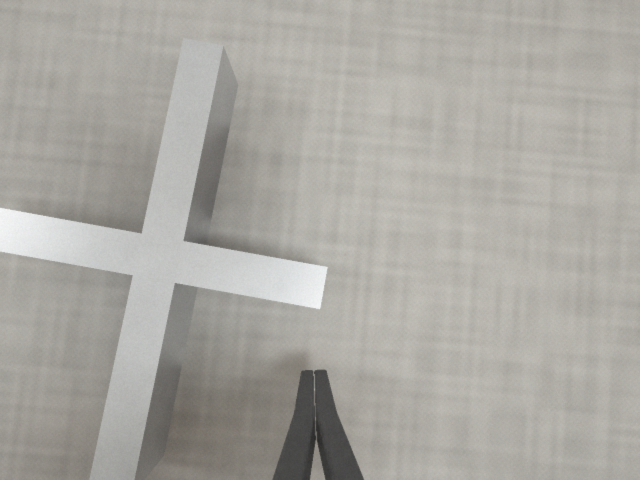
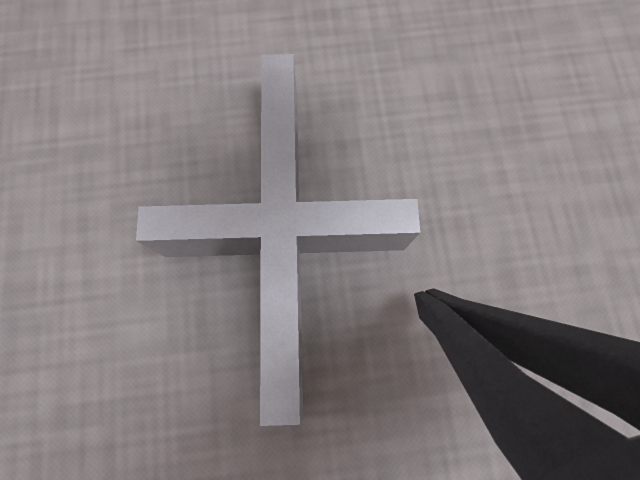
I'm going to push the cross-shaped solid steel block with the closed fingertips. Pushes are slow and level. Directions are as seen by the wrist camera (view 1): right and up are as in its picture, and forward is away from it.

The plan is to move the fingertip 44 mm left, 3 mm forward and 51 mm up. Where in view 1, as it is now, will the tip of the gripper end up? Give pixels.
[193, 241]

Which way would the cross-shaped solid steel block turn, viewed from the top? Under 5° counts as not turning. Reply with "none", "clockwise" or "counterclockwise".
counterclockwise
